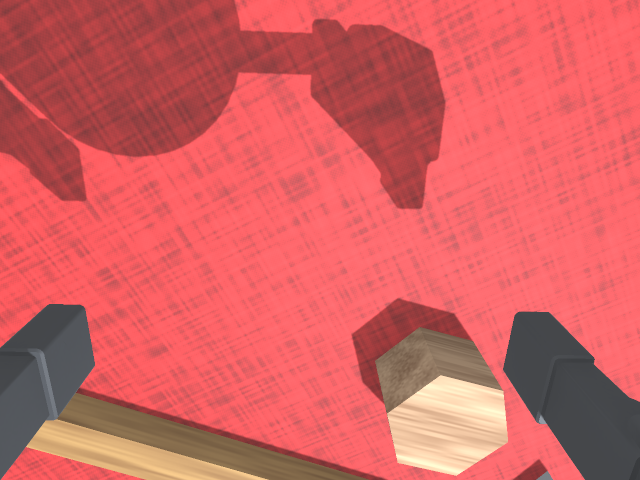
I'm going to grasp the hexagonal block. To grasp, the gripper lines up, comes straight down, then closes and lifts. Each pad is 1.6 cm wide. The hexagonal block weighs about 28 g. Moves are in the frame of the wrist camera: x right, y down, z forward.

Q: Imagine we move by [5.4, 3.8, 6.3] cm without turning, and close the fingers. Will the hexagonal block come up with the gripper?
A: Yes.
